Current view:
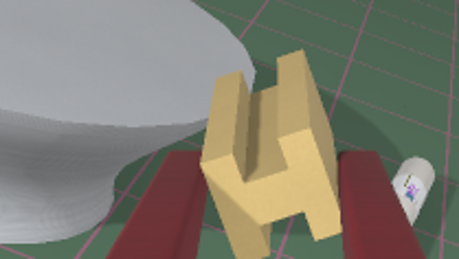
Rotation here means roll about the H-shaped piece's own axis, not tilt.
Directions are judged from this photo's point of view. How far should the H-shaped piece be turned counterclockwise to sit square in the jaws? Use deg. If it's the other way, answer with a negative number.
-19

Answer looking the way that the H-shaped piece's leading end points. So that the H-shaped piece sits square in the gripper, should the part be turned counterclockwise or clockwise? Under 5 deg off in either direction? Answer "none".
clockwise

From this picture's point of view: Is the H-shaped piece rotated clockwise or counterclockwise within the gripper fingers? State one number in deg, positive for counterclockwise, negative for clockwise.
+19

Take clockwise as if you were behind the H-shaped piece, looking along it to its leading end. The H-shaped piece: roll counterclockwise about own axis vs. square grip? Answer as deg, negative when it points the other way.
+19

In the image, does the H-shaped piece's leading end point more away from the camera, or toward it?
away
